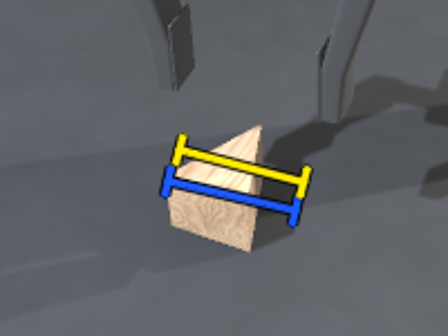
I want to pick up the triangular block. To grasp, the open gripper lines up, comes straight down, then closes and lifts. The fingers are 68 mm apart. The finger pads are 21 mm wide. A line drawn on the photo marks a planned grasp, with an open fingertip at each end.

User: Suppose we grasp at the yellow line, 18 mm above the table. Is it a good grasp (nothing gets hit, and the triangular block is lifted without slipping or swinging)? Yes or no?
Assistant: Yes
